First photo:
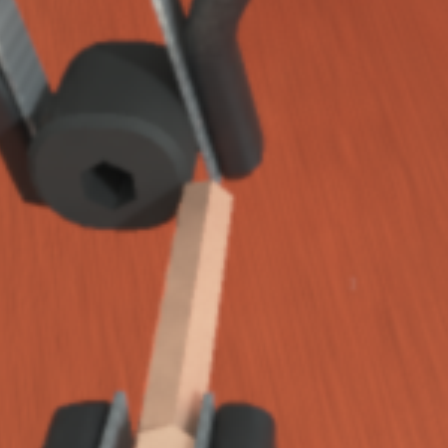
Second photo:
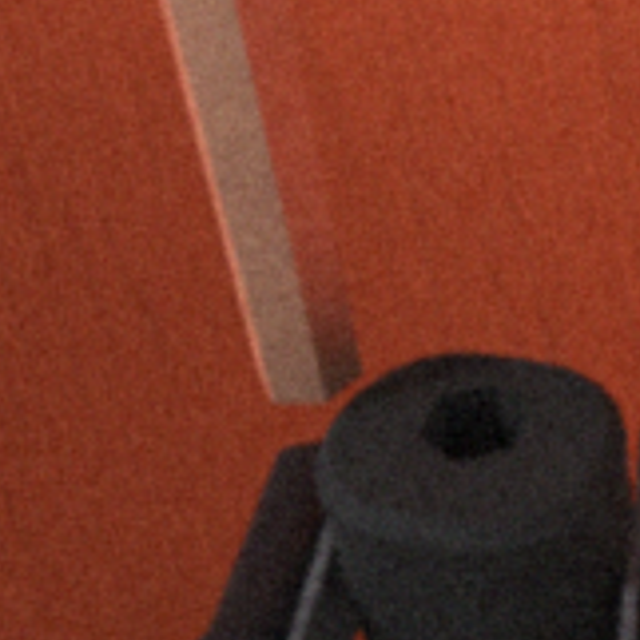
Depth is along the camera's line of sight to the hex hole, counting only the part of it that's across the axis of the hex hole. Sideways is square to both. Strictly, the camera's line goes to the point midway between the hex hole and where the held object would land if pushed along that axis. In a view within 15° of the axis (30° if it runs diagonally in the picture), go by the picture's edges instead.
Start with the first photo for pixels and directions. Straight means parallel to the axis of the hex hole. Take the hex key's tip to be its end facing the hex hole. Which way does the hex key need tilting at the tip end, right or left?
Right
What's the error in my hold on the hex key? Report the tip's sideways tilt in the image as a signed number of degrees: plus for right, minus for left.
-2°
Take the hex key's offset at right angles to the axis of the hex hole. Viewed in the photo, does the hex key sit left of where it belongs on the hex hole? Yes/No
No
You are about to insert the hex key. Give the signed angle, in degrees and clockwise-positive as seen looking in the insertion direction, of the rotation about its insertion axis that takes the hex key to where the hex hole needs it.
-18°
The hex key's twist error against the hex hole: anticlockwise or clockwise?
The twist error is clockwise.
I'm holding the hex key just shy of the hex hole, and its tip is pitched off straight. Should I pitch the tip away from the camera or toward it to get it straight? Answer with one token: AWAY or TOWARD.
AWAY
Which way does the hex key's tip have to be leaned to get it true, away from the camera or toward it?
Away
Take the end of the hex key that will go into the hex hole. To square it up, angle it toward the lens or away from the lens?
Away from the lens
